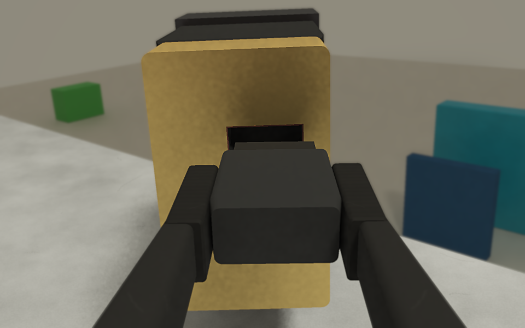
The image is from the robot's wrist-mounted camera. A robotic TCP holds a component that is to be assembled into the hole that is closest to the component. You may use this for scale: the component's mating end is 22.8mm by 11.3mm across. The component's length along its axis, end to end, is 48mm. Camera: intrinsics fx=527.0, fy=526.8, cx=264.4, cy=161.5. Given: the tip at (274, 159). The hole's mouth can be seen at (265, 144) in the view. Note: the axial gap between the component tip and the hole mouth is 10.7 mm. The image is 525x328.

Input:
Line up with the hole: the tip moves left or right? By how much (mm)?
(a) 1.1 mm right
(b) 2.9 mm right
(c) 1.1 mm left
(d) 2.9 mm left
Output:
d
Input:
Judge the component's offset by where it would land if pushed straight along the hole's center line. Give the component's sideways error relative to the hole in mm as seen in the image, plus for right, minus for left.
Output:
+2.9 mm
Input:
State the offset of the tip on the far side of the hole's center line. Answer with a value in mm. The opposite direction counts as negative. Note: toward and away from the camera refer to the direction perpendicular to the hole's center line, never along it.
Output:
1.4
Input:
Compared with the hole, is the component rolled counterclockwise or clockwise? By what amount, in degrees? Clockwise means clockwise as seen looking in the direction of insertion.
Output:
1 deg clockwise
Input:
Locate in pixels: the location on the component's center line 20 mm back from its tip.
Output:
(275, 185)
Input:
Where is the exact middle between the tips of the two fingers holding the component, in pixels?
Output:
(275, 189)
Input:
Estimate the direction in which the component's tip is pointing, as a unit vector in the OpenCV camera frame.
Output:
[0.01, -0.34, 0.94]
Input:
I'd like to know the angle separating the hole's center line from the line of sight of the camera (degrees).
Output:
18
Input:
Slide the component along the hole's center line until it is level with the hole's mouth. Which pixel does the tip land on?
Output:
(274, 148)
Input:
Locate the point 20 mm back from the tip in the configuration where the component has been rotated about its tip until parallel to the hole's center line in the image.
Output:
(275, 185)
